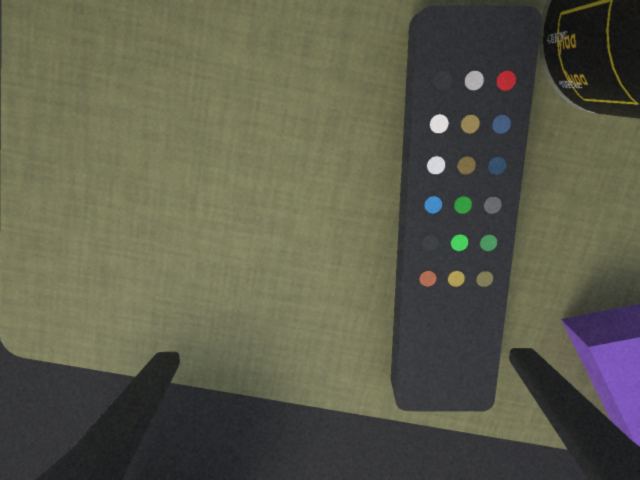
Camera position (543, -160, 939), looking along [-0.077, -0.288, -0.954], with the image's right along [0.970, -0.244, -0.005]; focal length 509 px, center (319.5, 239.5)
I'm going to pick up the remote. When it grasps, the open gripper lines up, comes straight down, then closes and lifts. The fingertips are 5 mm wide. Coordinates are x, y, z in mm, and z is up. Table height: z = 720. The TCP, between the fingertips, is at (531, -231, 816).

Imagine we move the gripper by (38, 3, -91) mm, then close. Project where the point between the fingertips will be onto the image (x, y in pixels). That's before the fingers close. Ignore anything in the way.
(418, 224)

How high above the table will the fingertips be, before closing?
5 mm

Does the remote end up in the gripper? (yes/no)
yes

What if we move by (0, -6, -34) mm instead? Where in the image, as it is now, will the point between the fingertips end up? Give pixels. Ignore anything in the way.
(343, 319)

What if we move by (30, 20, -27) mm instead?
(421, 233)

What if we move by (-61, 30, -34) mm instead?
(139, 263)
